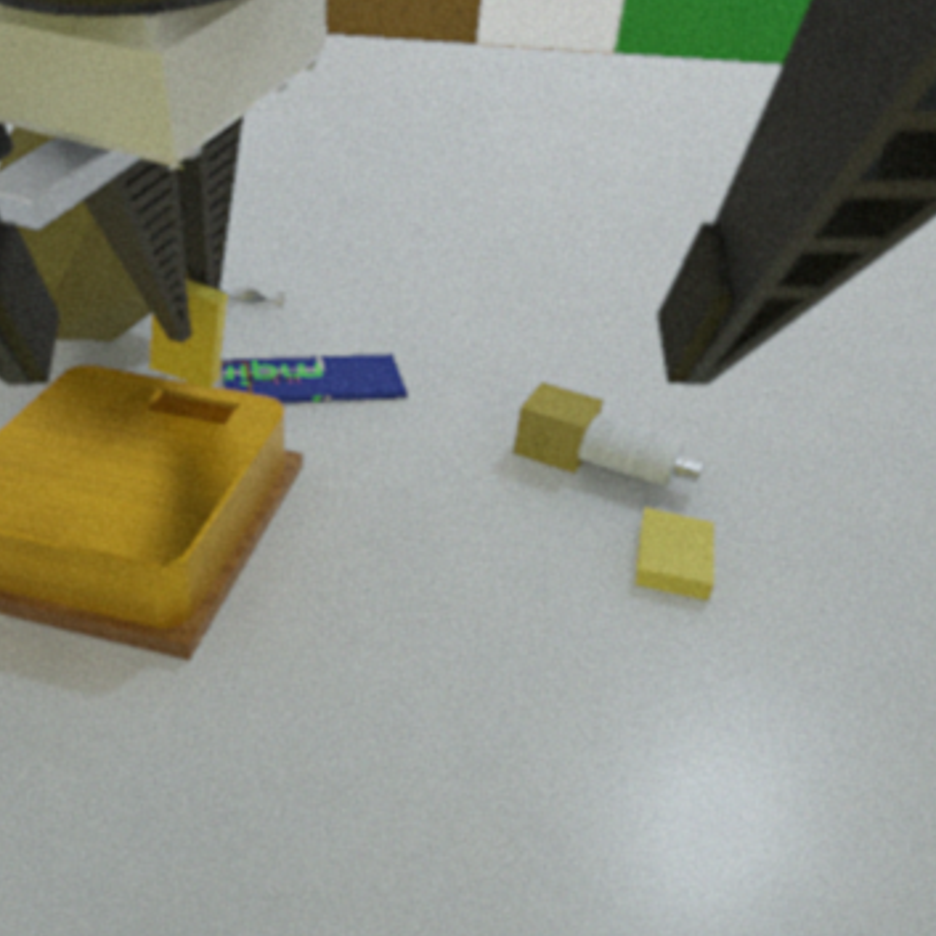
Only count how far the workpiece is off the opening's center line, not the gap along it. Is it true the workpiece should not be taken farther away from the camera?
Yes
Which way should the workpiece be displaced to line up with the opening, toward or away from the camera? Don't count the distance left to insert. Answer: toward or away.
toward
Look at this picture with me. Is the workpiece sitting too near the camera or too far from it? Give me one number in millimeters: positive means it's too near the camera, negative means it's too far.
-9 mm
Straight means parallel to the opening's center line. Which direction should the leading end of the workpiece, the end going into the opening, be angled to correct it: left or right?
right
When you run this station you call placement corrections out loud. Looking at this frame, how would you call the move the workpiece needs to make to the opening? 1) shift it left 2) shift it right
2
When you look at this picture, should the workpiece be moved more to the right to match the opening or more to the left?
right
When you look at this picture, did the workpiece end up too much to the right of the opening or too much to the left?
left
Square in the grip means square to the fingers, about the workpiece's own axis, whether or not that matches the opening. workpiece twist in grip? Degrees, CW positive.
-9°
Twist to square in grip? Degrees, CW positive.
+9°
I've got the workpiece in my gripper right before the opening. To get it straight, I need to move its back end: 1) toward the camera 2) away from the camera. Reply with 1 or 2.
2
